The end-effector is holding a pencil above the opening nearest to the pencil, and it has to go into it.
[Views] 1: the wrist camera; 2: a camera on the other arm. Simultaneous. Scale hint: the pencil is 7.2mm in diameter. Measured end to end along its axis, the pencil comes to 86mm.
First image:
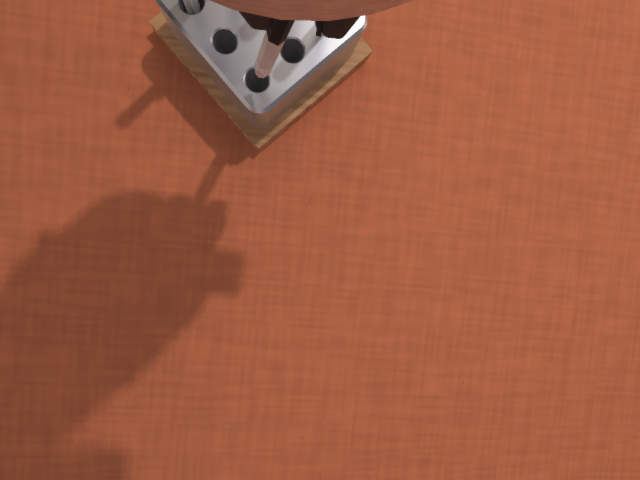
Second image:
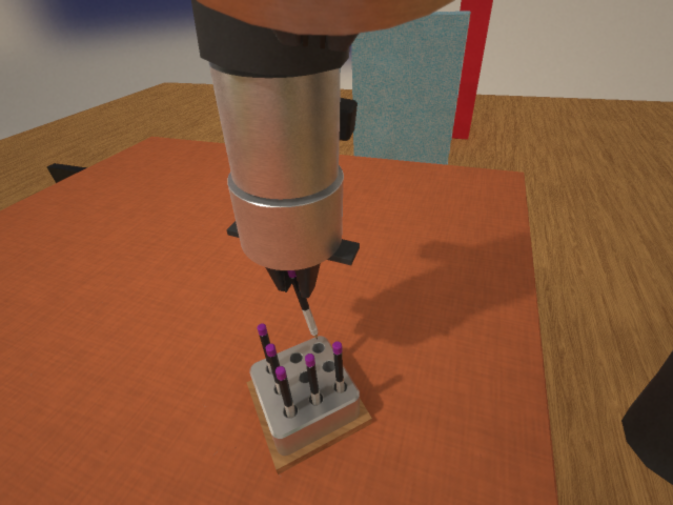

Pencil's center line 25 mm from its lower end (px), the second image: (310, 320)
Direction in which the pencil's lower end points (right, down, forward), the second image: [0.21, 0.80, 0.56]
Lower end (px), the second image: (317, 339)
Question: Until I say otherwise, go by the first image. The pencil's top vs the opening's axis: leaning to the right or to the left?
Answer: Right
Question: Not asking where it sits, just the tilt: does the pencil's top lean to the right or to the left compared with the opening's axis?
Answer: Right
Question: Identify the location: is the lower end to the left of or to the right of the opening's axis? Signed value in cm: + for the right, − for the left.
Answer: 0.1
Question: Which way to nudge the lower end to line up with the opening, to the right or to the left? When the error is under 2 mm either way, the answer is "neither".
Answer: neither
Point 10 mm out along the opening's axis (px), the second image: (317, 340)
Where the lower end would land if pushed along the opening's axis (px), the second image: (317, 345)
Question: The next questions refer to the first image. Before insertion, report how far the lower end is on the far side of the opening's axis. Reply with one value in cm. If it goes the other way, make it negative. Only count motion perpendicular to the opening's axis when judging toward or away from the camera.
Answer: -0.2
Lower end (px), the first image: (259, 77)
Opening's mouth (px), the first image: (257, 79)
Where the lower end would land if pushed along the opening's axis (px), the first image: (259, 84)
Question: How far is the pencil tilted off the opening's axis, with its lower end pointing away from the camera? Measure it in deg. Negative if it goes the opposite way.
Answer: 1
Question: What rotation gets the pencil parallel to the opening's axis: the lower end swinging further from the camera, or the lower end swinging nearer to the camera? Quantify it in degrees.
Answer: 1° nearer
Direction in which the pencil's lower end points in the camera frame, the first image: [-0.31, -0.07, 0.95]
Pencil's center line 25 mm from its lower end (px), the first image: (268, 54)
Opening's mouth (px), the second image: (318, 347)
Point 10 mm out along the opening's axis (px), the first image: (256, 71)
